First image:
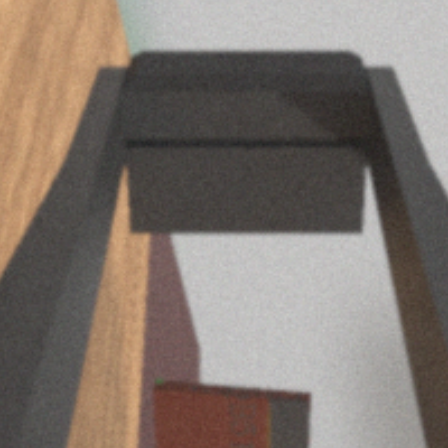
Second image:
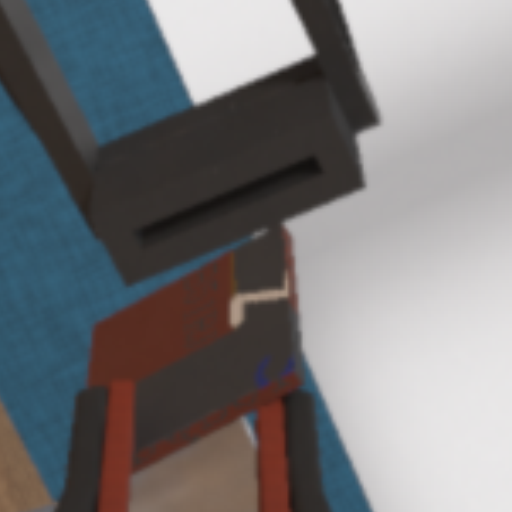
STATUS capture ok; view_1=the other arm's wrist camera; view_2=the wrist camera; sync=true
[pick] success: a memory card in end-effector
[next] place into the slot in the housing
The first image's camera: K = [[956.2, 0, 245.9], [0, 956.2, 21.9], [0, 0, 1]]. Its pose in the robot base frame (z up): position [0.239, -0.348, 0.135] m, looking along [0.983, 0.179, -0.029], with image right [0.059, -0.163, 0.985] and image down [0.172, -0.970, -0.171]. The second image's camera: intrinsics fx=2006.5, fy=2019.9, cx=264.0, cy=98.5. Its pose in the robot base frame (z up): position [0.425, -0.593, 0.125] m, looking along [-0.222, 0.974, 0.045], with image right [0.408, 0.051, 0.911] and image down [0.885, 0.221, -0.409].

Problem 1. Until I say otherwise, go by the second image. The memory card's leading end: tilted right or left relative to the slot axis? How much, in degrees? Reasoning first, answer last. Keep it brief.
Leading end at [192, 280]
30 mm back along its center line: [189, 424]
If it were straight, that would be at [189, 424]
The difference has a component of 0.0 px right
At about 10.54 px/mm, that's 0.0 / 10.54 = 0.0 mm
Its tail end leans asin(0.0 / 30) = 0° that way
Final answer: 0°
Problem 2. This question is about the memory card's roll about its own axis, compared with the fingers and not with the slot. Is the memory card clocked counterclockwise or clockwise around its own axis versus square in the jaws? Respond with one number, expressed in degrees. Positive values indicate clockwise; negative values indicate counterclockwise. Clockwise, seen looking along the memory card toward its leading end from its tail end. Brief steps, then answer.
Across its leading end, its midline runs from [98, 331] to [287, 228]
Square in the fingers, that would run from [81, 279] to [302, 281]
So it's rolled about 32° counterclockwise
Final answer: -32
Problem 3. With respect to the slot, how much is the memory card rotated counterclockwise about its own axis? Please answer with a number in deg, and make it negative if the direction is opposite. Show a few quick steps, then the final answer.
Across its leading end, its midline runs from [98, 331] to [287, 228]
Matched to the slot, that would run from [92, 321] to [292, 238]
So it's rolled about 6° counterclockwise
Final answer: 6
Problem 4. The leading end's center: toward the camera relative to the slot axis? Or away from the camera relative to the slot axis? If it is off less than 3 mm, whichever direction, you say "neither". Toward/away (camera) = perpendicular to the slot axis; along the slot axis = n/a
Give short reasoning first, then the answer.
The second image: leading end at [192, 280], slot at [227, 202]
The first image: leading end at [231, 390], slot at [246, 211]
Let g be the gap along the axis, d the offset away from the second image's camera, and s the offset to the right in the second image
s ≈ -4.1 mm
In the second image it looks 8.3 mm out along the axis: 0.42 g + 0.91 d + 0.02 s = 8.3
In the first image it looks 26.5 mm out along the axis: 0.83 g - 0.51 d - 0.23 s = 26.5
Solving: g = 28.4 mm, d = -3.9 mm
Final answer: Toward
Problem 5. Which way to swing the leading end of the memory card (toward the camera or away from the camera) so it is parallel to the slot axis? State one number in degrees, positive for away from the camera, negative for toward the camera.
0
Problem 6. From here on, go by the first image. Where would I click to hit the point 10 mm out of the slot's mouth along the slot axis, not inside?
[246, 268]
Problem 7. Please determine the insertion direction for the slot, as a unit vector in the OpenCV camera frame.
[0.00, -0.92, -0.39]
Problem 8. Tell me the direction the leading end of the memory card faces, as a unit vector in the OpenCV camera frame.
[0.00, -0.92, -0.39]
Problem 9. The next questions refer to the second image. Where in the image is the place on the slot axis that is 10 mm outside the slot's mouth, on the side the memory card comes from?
[228, 237]
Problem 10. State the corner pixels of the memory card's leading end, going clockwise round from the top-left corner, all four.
[93, 323], [282, 220], [292, 236], [103, 338]
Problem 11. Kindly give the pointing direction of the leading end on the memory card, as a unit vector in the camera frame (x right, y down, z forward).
[-0.03, -0.37, 0.93]
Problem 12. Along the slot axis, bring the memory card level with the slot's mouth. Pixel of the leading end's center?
[193, 174]
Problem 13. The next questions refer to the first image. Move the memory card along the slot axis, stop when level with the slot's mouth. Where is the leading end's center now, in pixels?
[230, 232]
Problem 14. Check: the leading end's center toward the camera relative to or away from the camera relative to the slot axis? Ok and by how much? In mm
Toward, 5.2 mm
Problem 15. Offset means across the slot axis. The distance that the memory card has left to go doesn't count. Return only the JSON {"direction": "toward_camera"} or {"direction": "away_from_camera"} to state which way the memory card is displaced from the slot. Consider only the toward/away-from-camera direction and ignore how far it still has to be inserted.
{"direction": "toward_camera"}
